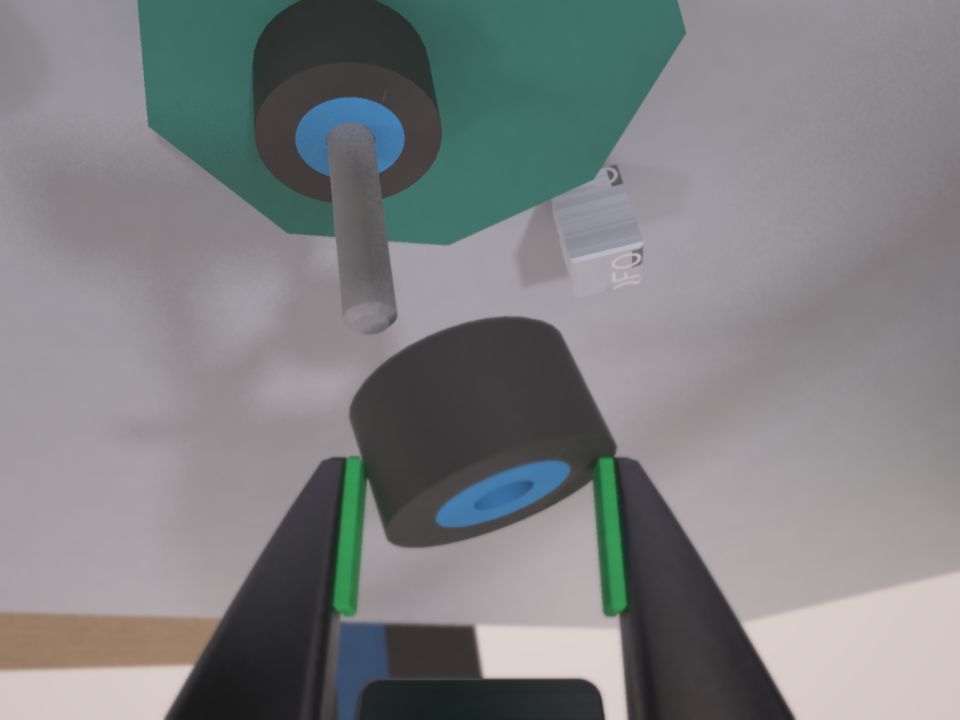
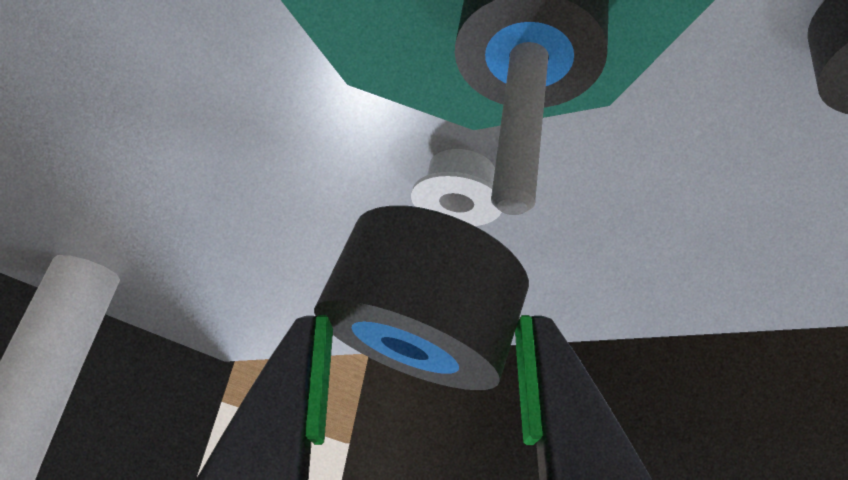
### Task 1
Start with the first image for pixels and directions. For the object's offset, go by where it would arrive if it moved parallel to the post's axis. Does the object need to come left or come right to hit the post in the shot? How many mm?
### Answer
Left, 12.1 mm
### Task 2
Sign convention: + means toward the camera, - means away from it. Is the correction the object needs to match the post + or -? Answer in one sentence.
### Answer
The correction is -.
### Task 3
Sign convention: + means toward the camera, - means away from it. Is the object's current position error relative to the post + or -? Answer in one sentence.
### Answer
The error is +.
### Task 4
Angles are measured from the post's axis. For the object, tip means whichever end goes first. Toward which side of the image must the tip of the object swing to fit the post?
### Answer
Right
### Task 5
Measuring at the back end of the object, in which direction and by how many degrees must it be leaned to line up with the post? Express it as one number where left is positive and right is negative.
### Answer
+11°
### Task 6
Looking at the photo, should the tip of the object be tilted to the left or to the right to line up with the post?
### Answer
To the right.
